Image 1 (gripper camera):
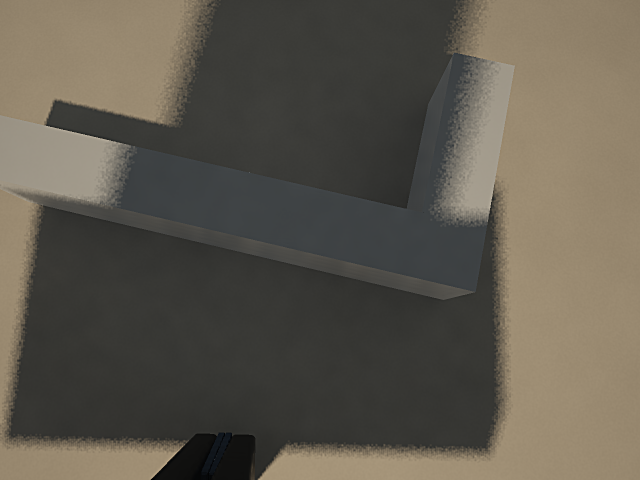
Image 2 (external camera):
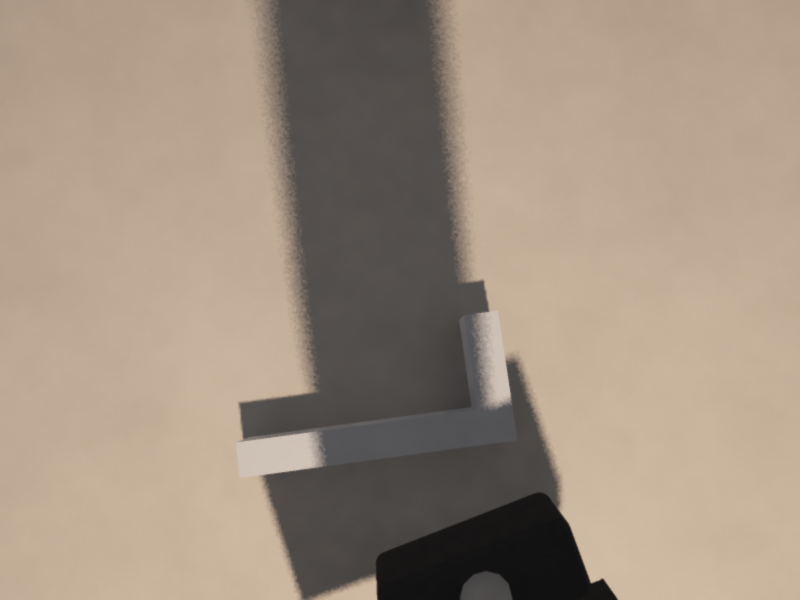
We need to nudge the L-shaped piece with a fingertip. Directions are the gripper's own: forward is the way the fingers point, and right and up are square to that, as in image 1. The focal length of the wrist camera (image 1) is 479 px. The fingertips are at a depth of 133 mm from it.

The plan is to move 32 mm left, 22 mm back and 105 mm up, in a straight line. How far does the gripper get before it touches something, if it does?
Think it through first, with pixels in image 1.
Path of the gripper's tip: (224, 463) to (68, 48)
Height above the table: 5 mm to 51 mm
Nothing is in the way.
Answer: All the way
